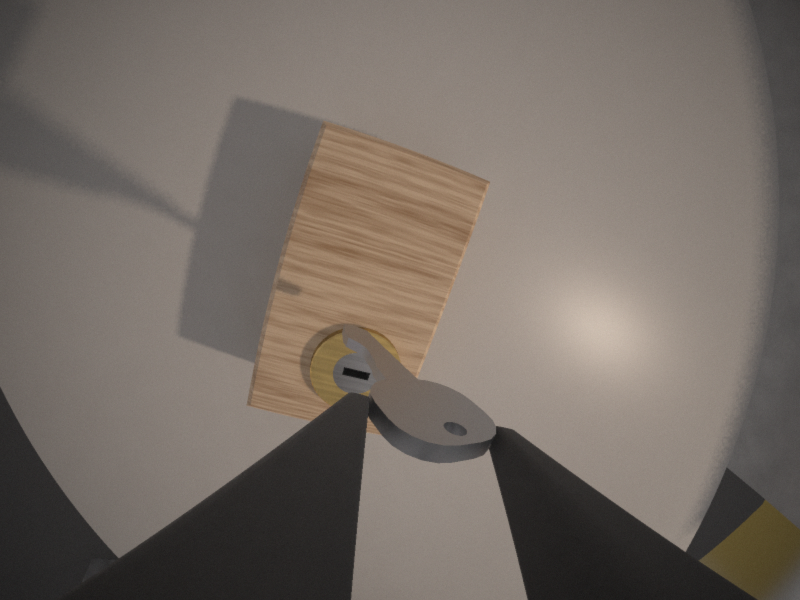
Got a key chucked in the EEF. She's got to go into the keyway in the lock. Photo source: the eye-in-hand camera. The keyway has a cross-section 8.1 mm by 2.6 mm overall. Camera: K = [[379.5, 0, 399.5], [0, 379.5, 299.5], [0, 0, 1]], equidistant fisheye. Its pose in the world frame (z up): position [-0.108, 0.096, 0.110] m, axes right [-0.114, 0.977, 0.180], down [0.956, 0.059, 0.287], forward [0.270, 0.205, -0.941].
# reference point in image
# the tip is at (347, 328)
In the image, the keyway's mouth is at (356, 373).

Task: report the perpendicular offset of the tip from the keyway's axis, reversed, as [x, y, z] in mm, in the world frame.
[18.3, 4.4, 0.0]
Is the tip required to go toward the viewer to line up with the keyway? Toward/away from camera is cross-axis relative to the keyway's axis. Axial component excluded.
No
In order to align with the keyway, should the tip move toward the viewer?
No
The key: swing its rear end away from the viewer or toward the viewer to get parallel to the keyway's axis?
Toward
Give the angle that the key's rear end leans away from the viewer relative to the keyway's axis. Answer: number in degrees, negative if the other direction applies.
6
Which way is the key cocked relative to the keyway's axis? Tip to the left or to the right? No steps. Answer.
Left
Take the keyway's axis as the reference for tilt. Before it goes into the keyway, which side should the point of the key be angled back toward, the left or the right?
It should be angled back toward the right.
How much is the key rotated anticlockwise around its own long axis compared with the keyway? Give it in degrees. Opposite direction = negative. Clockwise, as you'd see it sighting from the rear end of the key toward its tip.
2
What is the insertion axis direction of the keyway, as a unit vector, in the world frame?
[0.00, 0.00, -1.00]
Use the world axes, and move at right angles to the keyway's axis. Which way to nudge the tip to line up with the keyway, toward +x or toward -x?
+x
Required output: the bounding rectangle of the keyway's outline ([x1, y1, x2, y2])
[341, 366, 370, 380]
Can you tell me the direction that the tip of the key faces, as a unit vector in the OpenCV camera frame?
[-0.48, -0.33, 0.82]
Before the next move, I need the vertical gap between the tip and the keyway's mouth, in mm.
11
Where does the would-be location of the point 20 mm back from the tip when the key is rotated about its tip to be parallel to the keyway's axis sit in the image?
(352, 364)
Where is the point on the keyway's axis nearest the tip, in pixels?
(359, 392)
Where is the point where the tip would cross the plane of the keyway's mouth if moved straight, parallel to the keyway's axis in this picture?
(345, 315)
